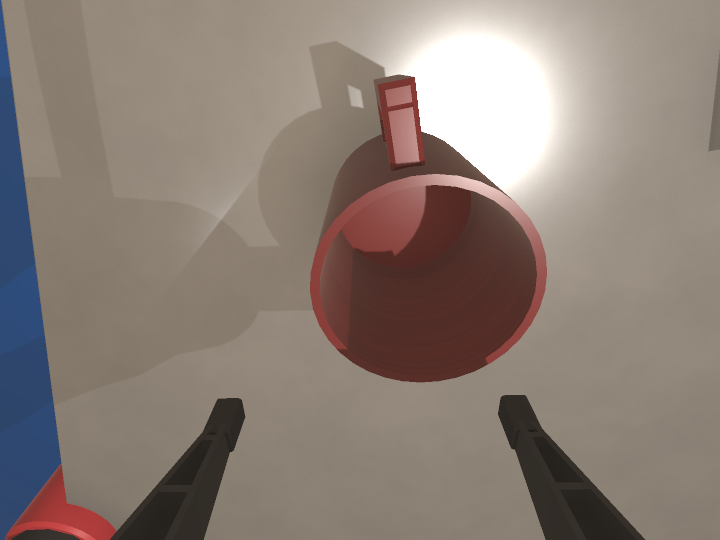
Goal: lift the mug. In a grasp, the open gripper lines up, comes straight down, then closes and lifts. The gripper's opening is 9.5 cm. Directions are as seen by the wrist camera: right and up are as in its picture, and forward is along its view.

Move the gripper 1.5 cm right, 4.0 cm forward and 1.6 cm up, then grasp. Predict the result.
A finger catches its edge, and pushes it aside.
